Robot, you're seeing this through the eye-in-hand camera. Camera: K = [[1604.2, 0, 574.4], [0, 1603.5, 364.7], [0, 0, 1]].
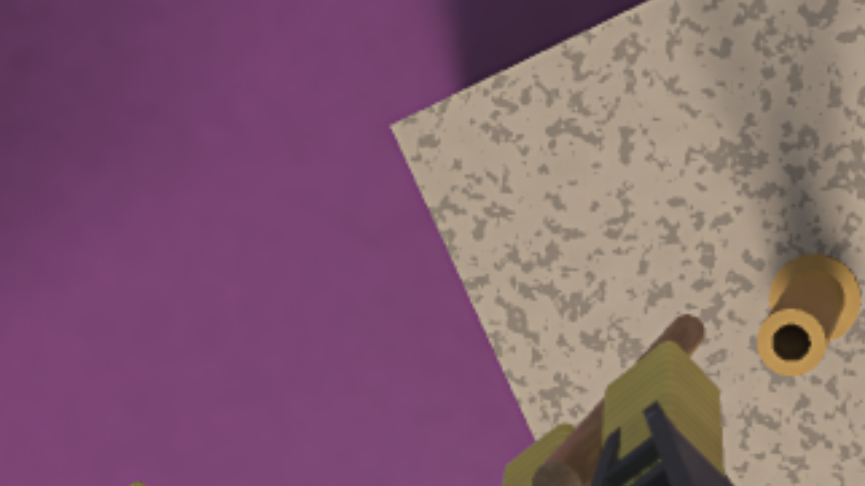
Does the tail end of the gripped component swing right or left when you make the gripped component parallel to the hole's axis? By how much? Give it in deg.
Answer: 0°
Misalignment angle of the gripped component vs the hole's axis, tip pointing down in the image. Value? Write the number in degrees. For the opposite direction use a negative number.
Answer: 0
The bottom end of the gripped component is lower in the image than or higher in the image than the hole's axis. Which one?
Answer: Higher
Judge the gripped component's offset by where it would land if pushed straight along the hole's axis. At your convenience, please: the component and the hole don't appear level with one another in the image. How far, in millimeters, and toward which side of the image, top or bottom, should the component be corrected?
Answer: Toward the bottom, 3 mm
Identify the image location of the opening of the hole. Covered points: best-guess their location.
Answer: (791, 342)
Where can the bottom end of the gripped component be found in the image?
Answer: (687, 332)
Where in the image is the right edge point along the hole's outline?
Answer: (810, 343)
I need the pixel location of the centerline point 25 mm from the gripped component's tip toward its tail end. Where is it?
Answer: (642, 385)
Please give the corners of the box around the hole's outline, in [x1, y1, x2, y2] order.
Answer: [771, 323, 810, 361]
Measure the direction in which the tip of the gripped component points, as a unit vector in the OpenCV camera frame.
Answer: [0.24, -0.23, 0.94]
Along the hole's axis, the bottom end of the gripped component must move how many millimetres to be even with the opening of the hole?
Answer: Can't tell exactly when looking along the axis: probably 6 to 26 mm. A look from the side would help.
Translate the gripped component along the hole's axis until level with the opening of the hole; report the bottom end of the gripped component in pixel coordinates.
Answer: (700, 316)
